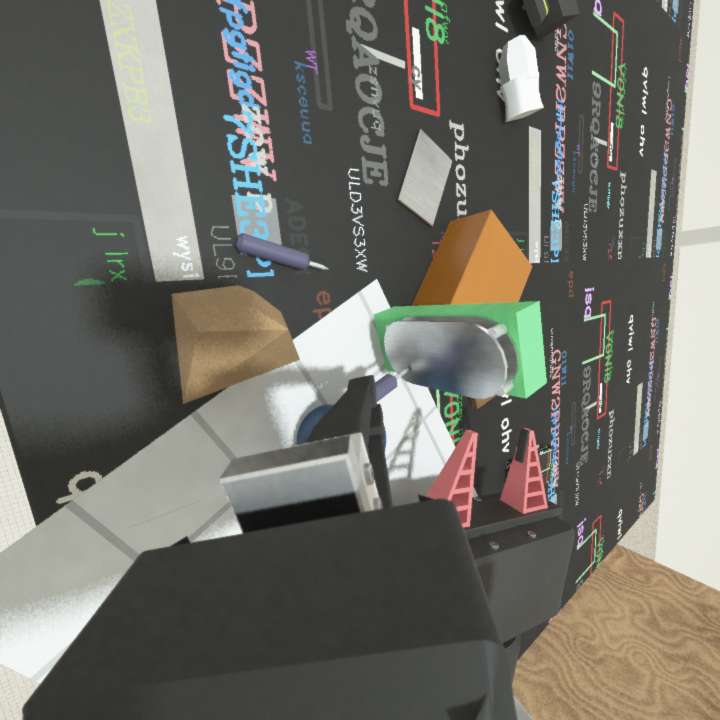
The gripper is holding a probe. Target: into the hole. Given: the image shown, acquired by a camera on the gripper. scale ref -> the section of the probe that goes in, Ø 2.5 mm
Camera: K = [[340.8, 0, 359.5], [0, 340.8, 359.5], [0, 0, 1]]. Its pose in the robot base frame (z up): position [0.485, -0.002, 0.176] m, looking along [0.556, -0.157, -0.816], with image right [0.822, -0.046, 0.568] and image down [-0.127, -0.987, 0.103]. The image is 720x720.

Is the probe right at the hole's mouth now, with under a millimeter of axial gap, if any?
yes
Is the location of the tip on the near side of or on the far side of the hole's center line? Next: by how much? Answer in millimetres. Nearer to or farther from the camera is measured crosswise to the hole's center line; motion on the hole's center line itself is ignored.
far side, 0.9 mm
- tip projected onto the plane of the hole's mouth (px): [408, 368]
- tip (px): [408, 368]
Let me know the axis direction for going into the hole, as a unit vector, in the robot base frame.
[0.97, 0.23, 0.00]
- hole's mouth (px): [409, 367]
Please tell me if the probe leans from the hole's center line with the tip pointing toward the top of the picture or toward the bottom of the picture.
up
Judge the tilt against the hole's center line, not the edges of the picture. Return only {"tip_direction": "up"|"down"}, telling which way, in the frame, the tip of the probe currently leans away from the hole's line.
{"tip_direction": "up"}
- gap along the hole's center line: 0.2 mm
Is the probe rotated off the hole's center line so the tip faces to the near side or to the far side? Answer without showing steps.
far side
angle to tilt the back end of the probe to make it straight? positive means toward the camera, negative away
-3.2°
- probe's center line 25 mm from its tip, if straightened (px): [374, 385]
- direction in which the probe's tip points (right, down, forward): [0.70, -0.44, 0.56]
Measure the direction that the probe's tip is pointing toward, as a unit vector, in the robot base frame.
[0.94, 0.32, -0.10]
